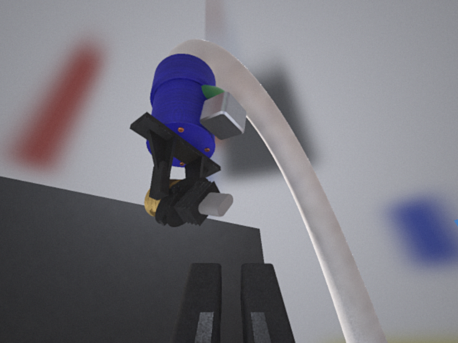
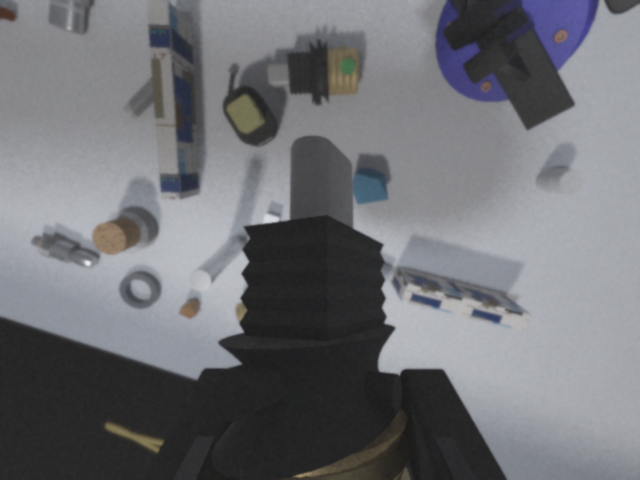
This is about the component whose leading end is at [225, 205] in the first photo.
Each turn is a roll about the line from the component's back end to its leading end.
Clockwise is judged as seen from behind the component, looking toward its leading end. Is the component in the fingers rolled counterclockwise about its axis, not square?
Yes
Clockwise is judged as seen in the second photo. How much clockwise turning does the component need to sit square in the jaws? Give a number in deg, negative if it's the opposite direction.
27.6
